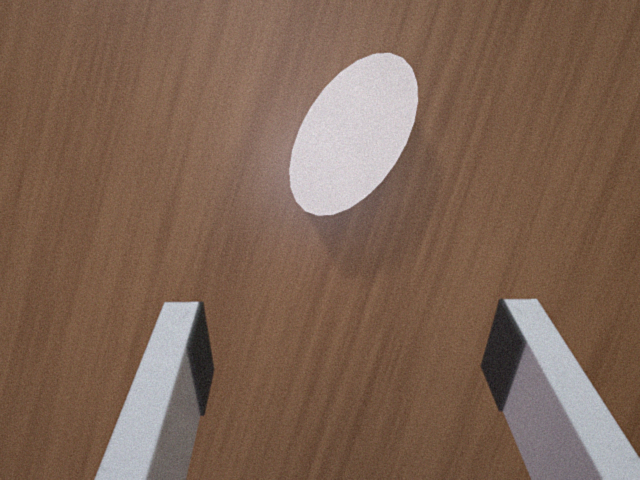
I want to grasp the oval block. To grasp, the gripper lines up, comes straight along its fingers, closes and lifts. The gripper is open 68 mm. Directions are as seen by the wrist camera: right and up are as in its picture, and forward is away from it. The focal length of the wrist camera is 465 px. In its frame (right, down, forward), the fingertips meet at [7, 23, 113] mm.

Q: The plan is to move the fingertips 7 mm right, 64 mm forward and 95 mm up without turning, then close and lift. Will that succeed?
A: No
